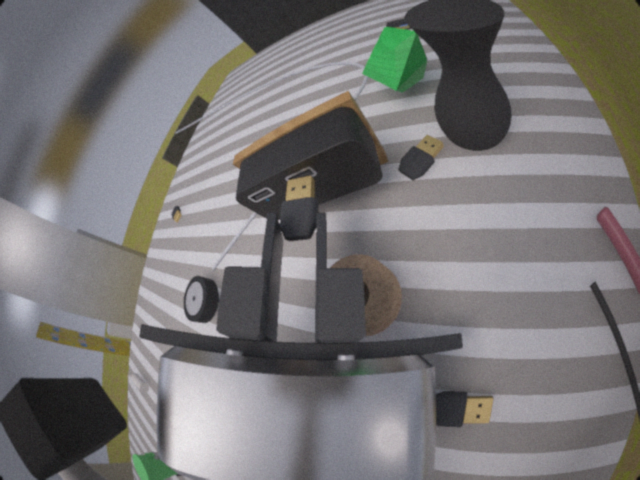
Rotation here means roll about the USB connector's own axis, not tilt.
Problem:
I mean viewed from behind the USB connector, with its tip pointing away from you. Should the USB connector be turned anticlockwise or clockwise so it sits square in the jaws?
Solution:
Clockwise
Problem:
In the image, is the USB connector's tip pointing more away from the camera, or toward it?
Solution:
Away
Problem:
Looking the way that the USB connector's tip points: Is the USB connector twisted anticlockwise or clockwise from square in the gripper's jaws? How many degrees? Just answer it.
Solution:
19° anticlockwise
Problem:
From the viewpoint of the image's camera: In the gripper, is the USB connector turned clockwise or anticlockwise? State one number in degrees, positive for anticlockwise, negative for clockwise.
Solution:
19
